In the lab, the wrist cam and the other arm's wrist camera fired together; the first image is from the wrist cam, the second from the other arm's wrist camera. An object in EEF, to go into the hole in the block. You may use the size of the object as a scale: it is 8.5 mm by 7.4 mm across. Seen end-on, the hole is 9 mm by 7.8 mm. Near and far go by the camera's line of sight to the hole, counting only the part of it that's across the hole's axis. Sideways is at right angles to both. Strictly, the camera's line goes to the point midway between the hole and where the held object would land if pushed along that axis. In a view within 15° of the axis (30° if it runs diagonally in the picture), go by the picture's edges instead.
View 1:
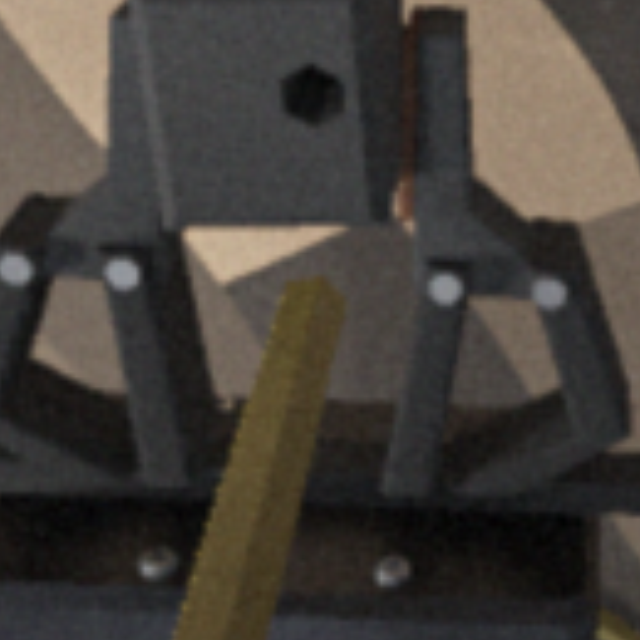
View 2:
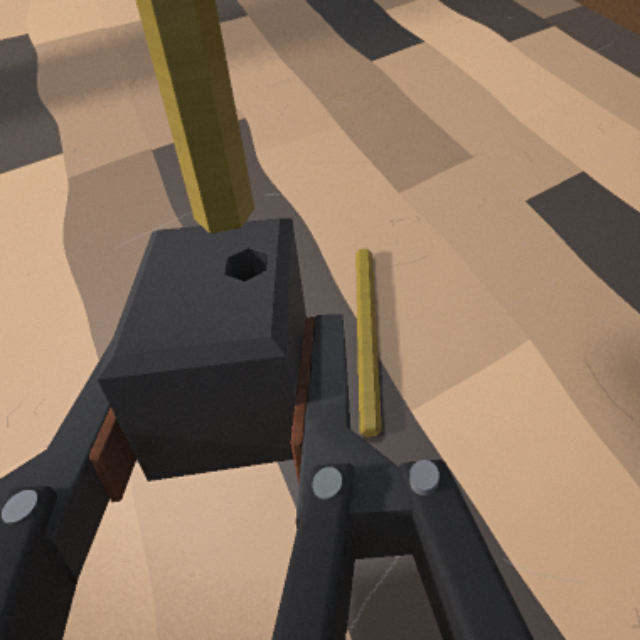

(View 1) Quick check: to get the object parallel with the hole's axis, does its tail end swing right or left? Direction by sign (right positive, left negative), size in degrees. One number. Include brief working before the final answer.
Leading end at [313, 302]
50 mm back along its center line: [230, 602]
If it were straight, that would be at [230, 602]
The difference has a component of 0.0 px right
At about 11.5 px/mm, that's 0.0 / 11.5 = 0.0 mm
Its tail end leans asin(0.0 / 50) = 0° that way
So: 0
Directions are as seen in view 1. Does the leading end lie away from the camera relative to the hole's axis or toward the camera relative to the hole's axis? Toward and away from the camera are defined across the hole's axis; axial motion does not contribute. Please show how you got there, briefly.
View 1: leading end at [313, 302], hole at [313, 96]
View 2: leading end at [225, 217], hole at [247, 263]
Let g be the gap along the axis, d the offset away from view 1's camera, and s the offset to the right in view 1
s ≈ 7.4 mm
In view 1 it looks 22.7 mm out along the axis: 0.44 g + 0.9 d - 0.04 s = 22.7
In view 2 it looks 7.4 mm out along the axis: 0.73 g - 0.57 d - 0.38 s = 7.4
Solving: g = 24.6 mm, d = 13.5 mm
So: away
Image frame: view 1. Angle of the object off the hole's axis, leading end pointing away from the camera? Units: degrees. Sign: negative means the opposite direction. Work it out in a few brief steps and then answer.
If it were straight, the object would be seen about 33° from end-on
It's seen about 33° from end-on
Its tail end leans 33 - 33 = 0°
So: 0
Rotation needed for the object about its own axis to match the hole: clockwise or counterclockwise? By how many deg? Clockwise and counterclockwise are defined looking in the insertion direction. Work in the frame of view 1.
counterclockwise, 21°
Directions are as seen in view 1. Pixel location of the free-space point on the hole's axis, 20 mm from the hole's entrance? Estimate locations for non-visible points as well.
[287, 167]
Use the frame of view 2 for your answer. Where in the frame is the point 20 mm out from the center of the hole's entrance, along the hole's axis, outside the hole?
[229, 181]
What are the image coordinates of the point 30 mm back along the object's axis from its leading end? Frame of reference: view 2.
[181, 22]
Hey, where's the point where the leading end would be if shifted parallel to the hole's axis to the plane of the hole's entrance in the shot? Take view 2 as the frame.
[251, 327]
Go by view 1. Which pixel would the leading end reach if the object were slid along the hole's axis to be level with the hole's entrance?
[340, 203]
